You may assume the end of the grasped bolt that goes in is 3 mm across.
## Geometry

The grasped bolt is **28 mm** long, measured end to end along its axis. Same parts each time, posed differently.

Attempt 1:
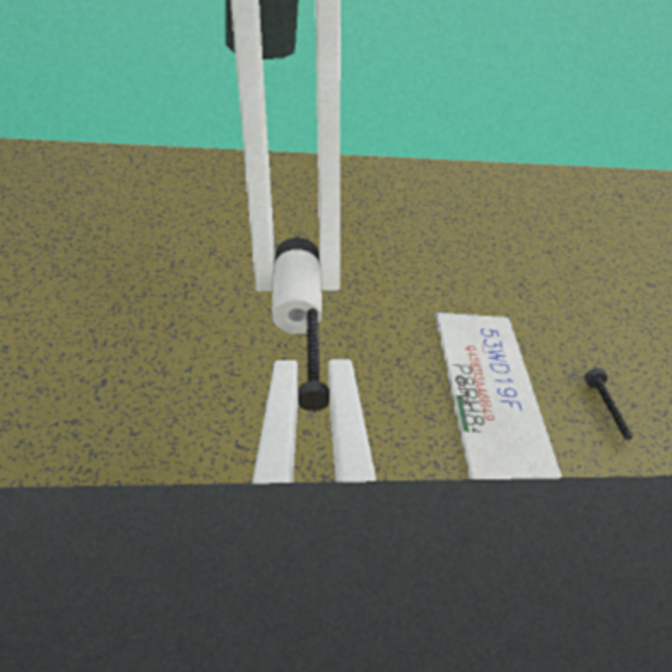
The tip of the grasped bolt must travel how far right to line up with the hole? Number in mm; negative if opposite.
-4
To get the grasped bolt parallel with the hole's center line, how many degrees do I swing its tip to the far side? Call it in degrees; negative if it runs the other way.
0
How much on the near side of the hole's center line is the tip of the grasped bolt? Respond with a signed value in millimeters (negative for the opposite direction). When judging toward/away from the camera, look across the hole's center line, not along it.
2
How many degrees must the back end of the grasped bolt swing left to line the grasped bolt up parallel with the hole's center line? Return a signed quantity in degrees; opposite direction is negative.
0
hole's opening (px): [296, 317]

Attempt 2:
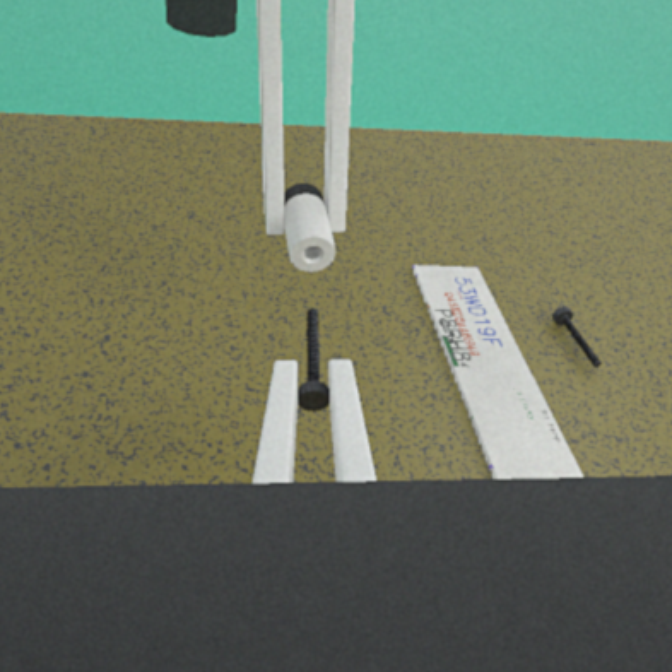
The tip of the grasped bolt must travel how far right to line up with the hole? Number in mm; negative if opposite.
3
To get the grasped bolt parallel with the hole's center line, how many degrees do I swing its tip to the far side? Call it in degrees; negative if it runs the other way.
-1
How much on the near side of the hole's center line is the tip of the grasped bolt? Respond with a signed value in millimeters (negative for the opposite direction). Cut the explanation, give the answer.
-1
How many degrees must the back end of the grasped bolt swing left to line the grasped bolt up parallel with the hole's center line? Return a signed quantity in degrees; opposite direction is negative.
-7
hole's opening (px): [312, 254]

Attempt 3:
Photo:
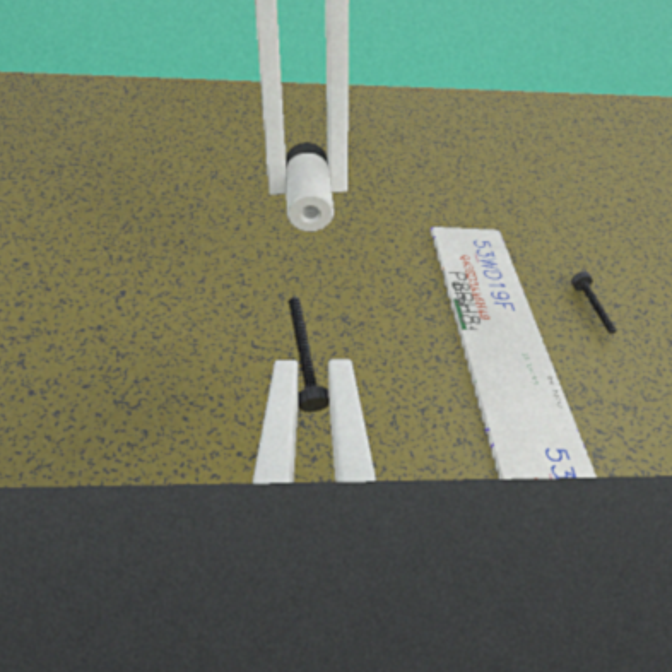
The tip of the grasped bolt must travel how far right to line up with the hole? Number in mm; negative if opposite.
5
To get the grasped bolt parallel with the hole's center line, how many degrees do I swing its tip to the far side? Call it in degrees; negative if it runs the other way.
10
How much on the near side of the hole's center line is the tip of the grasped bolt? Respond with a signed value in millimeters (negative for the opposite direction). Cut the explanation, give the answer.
-1
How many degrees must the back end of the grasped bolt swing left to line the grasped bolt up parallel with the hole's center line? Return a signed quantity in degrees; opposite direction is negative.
7
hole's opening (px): [310, 214]

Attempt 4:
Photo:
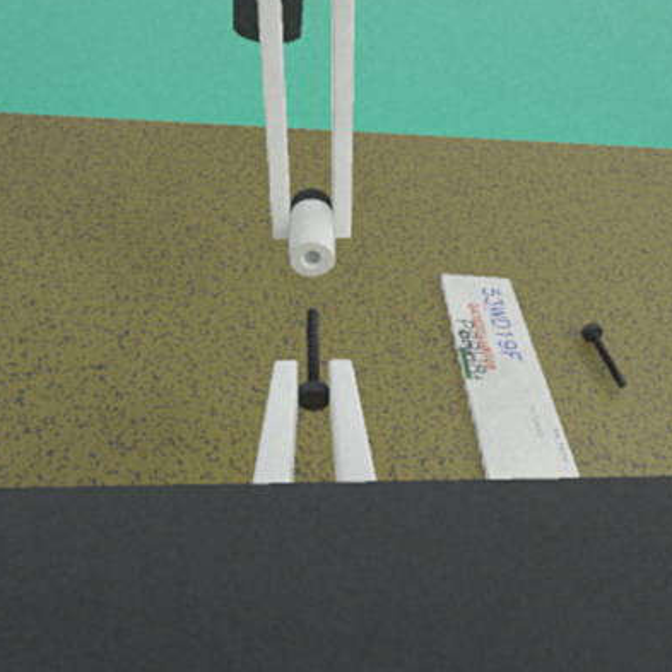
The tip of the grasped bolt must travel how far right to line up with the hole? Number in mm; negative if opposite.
0
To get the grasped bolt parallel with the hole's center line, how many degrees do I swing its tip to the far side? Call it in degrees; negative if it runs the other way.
0
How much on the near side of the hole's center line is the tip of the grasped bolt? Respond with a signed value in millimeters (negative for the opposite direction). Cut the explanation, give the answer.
0
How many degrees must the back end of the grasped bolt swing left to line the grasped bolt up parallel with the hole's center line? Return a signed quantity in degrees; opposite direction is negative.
0
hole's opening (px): [311, 259]

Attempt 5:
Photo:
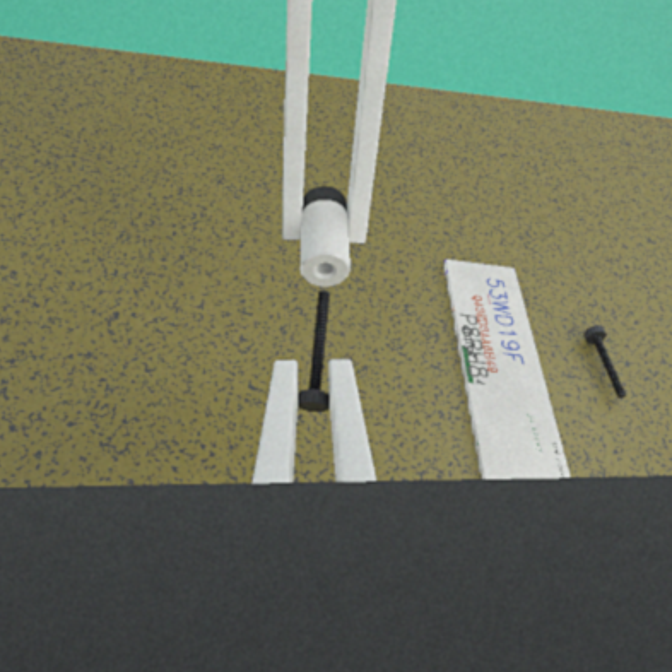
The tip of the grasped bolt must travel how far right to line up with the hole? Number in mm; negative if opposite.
0
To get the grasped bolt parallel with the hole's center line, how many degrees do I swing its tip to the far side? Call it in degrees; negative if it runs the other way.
13
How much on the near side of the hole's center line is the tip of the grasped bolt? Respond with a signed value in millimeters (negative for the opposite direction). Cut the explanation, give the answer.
4
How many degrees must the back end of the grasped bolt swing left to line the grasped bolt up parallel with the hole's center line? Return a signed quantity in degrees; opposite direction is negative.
-6
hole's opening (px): [325, 270]

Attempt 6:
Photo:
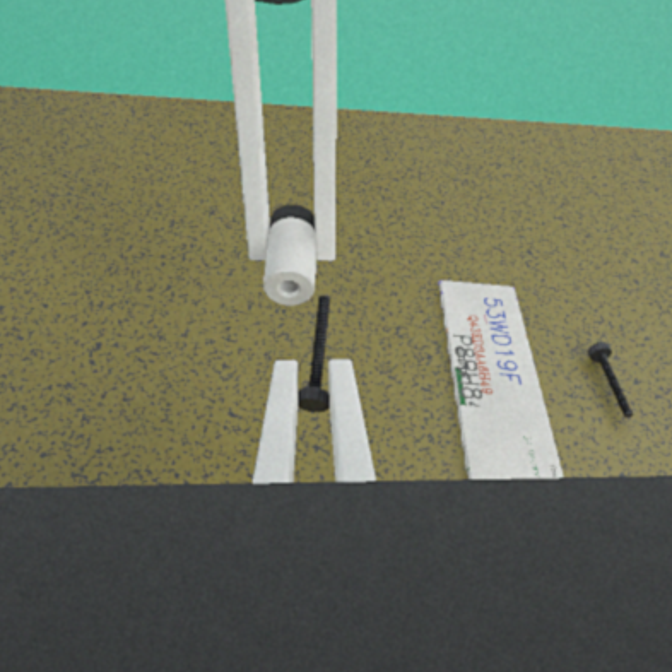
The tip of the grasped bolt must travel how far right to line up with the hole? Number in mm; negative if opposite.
-8
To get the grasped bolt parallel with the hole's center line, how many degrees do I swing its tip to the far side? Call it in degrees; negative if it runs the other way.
11
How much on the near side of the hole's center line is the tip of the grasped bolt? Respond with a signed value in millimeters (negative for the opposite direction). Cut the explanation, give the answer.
1
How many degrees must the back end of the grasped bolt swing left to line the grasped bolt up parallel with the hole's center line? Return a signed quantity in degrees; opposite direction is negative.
-4
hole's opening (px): [289, 288]

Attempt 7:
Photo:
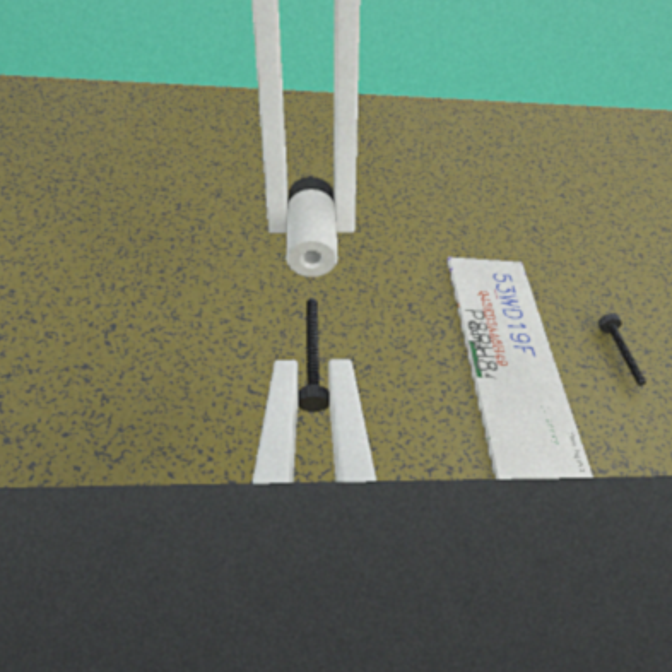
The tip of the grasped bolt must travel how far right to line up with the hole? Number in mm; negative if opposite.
0
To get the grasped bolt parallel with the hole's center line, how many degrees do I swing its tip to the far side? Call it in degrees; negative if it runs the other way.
5
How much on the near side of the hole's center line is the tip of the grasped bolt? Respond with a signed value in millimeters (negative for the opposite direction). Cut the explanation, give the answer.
-6
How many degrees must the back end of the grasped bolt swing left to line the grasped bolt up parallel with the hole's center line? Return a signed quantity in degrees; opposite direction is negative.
0
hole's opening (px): [312, 259]

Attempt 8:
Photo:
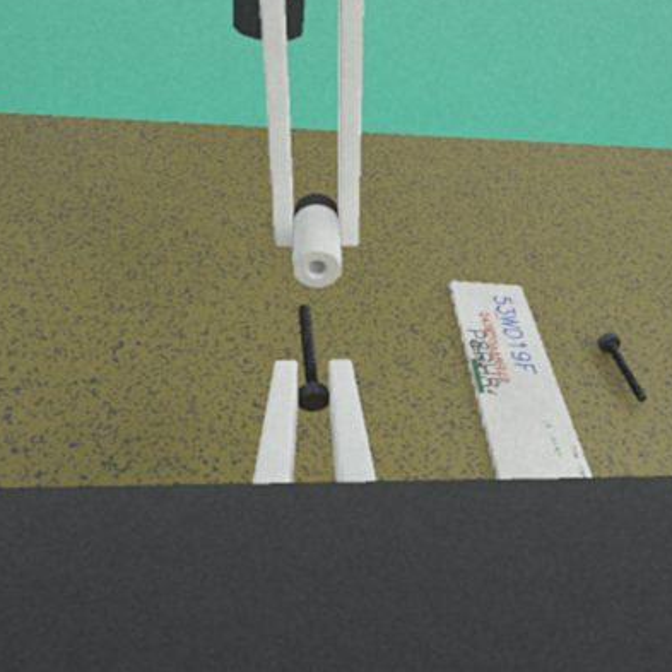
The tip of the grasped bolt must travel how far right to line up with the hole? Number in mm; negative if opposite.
3
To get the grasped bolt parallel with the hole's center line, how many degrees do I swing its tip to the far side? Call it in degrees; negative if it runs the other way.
4
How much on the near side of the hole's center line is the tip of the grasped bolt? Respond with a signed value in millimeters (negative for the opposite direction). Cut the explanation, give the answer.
-4
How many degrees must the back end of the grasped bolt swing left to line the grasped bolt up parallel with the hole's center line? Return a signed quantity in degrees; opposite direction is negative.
4
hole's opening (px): [317, 269]
